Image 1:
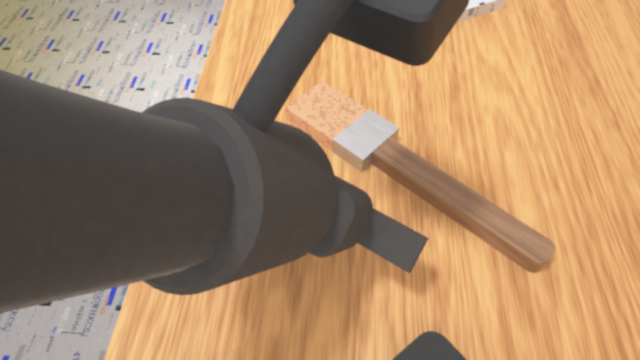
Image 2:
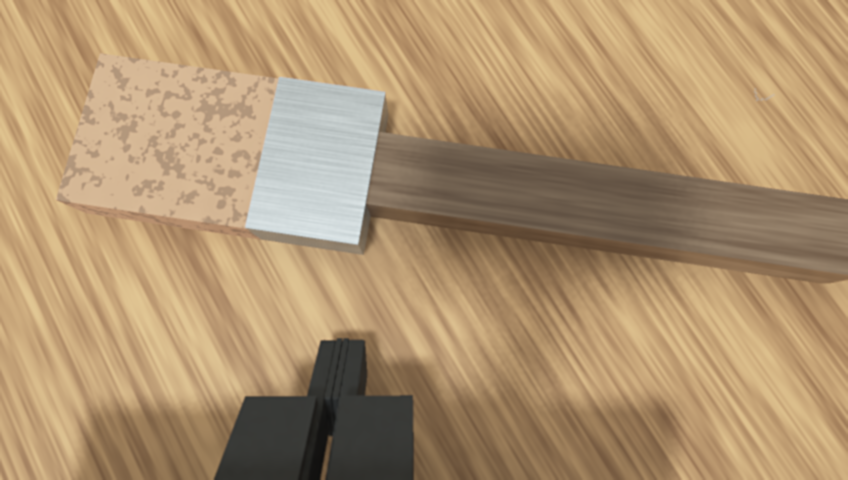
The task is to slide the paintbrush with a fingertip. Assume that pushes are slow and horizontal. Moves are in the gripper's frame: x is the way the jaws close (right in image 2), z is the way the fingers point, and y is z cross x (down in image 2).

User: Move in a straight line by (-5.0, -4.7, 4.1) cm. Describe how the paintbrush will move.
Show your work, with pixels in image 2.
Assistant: The push goes from (344, 355) to (152, 107).
In image 2, it goes mostly up.
The center of mass is at (405, 179).
The push's line passes left of the center of mass.
Pushing up, left of the center of mass, turns it clockwise.
Answer: It slides, and turns clockwise by about 15° (seen from above).

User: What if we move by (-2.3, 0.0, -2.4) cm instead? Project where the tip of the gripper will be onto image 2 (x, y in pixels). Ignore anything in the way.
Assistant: (212, 439)

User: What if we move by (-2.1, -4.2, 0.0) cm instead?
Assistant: (218, 187)

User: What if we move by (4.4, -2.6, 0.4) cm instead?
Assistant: (540, 249)
